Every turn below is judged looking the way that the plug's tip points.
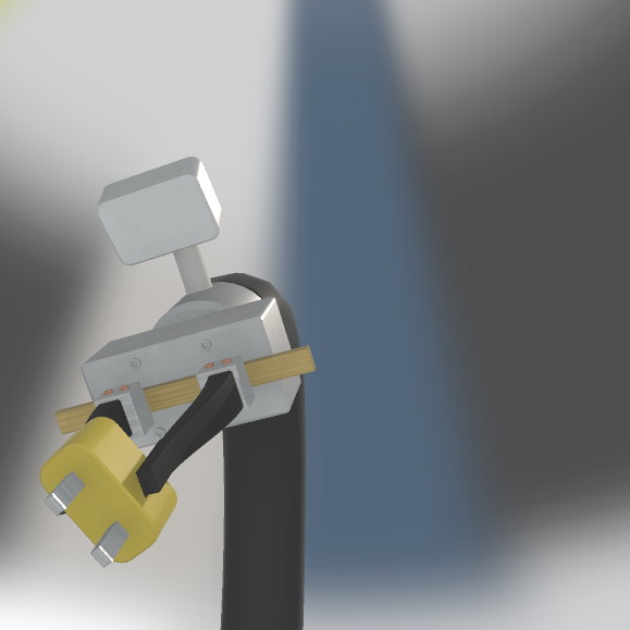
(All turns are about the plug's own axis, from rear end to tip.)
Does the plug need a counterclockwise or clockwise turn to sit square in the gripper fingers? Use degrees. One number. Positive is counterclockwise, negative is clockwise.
23
